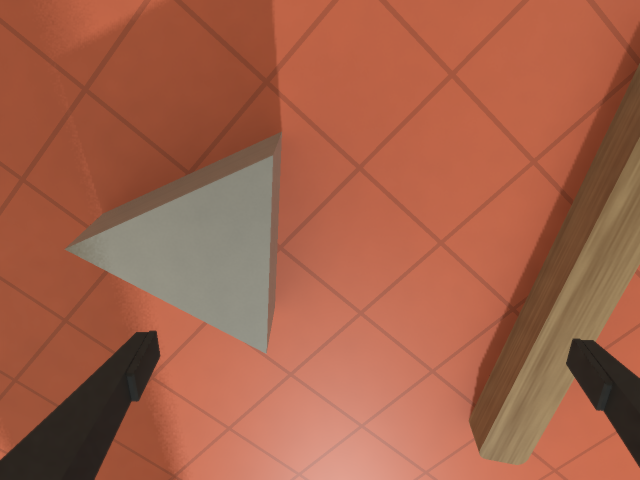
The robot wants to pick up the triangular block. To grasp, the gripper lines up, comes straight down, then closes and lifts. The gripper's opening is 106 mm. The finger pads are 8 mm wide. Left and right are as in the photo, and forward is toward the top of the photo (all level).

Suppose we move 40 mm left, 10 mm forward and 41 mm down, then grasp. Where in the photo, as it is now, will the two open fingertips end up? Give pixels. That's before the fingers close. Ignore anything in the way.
[71, 238] and [396, 243]

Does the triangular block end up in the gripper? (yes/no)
yes
